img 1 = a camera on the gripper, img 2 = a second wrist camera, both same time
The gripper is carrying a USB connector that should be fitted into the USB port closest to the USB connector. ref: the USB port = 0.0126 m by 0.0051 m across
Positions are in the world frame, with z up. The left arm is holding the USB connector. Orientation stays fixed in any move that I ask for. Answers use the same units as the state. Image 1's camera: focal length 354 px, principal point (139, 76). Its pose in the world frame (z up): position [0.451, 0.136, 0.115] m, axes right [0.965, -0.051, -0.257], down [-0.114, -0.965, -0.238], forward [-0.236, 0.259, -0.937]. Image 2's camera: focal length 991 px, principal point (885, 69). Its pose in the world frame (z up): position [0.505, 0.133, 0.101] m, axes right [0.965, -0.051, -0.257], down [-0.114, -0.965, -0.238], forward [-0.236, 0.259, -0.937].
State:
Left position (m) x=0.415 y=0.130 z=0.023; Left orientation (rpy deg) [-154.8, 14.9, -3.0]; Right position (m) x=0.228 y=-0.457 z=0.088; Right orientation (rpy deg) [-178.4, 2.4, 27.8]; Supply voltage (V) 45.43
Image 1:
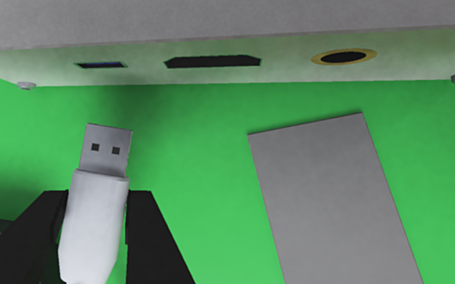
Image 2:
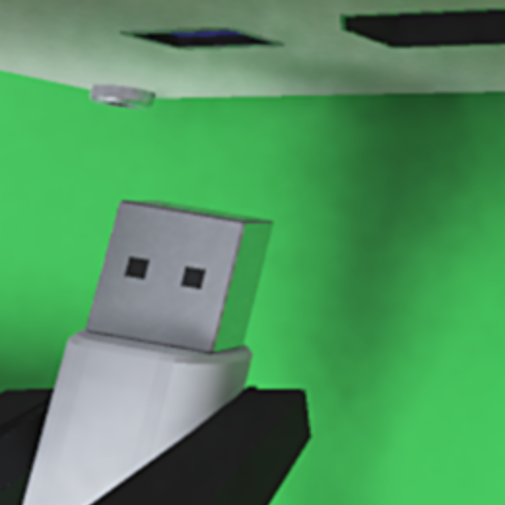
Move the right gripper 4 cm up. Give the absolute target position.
x=0.228 y=-0.457 z=0.128
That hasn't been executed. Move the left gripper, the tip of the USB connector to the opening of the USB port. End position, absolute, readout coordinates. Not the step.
x=0.413 y=0.147 z=0.023
